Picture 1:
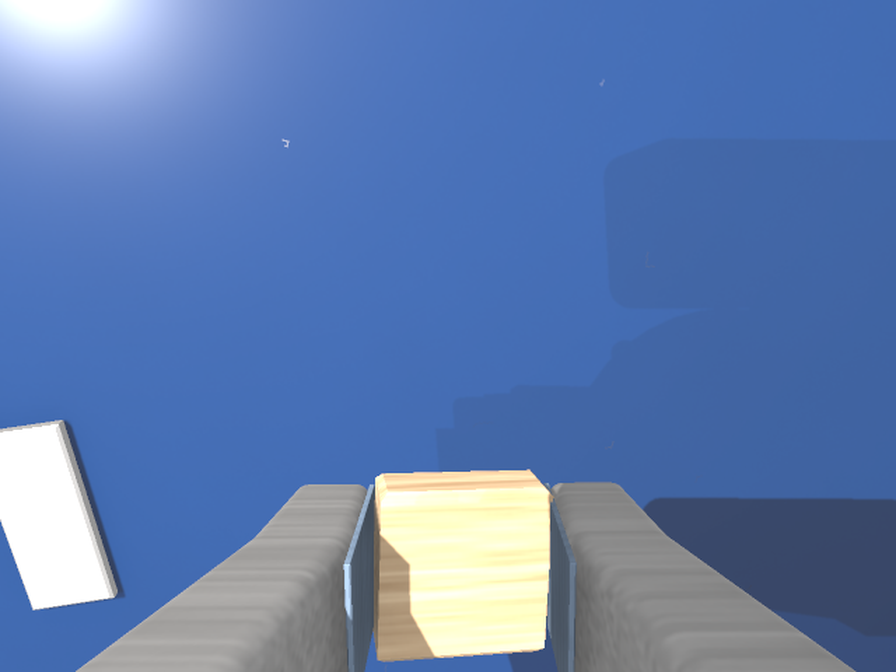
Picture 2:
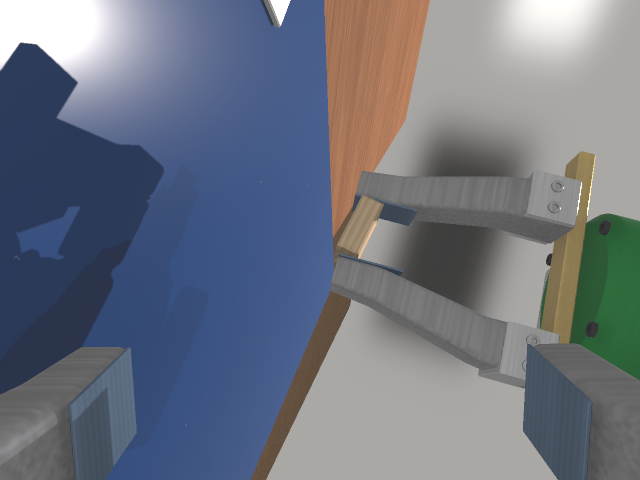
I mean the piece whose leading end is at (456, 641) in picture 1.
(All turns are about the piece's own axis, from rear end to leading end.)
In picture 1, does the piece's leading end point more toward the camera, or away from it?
away
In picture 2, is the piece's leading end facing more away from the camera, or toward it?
toward
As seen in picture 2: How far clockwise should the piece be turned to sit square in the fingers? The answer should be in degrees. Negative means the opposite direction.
-11
